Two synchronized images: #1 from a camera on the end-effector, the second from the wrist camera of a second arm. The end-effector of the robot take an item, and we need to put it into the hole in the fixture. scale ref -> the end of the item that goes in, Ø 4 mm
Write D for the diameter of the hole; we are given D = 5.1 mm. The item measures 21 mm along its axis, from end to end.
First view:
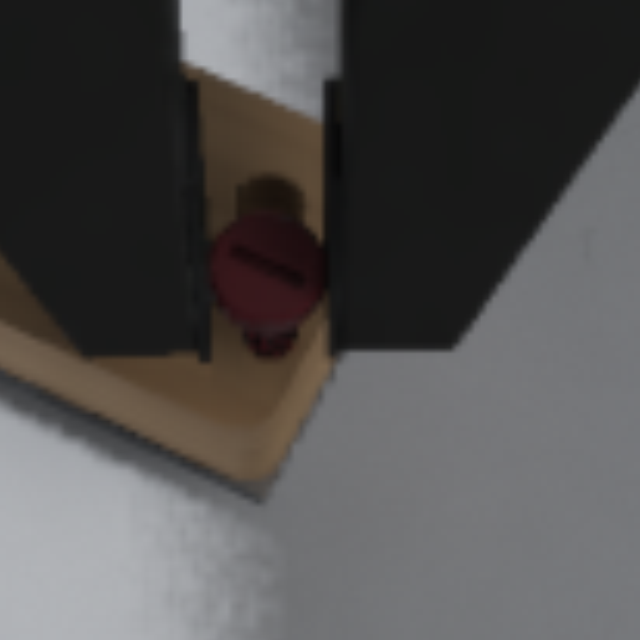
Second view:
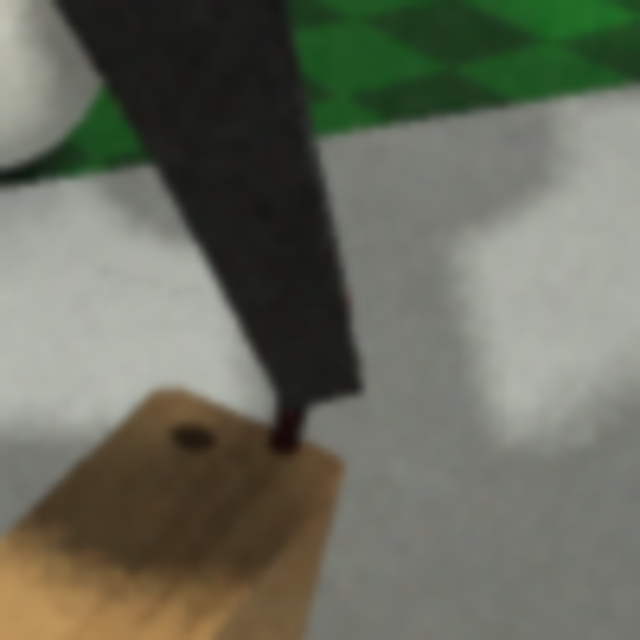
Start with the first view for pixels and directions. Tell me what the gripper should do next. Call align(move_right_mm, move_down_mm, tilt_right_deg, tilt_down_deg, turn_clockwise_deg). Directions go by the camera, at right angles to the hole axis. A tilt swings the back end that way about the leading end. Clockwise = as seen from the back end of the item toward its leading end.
align(-0.1, -10.5, 0, 0, 0)
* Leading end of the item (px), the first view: [270, 337]
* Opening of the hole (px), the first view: [268, 206]
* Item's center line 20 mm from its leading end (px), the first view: [266, 270]
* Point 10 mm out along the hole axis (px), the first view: [267, 166]
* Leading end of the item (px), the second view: [283, 446]
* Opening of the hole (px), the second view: [193, 436]
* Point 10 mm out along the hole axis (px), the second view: [206, 365]
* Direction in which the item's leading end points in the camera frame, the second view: [-0.11, 0.83, 0.55]
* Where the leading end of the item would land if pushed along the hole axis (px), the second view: [283, 447]
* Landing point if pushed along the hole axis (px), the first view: [270, 337]
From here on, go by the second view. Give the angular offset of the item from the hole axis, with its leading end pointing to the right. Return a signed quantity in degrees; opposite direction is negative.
0
